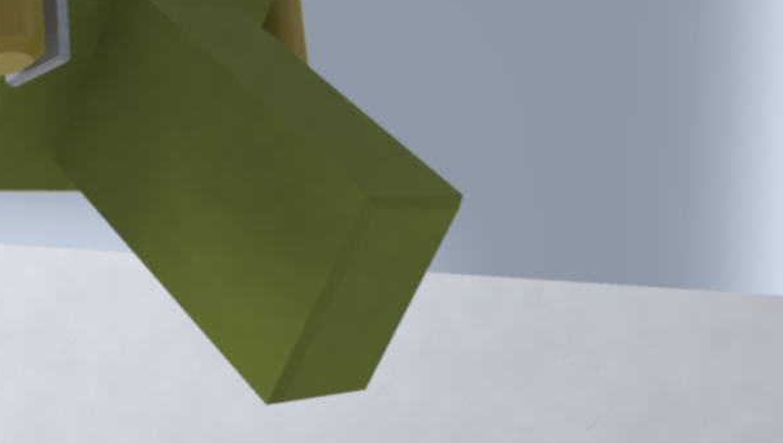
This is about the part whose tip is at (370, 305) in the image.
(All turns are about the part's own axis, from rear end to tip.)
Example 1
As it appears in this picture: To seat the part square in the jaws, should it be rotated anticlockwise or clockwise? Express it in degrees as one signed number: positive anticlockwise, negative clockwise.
-11
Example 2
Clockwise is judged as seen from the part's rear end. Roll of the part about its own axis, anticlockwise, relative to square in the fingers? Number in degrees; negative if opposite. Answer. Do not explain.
-11
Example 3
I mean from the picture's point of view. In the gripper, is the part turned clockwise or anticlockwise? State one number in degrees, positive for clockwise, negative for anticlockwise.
-11
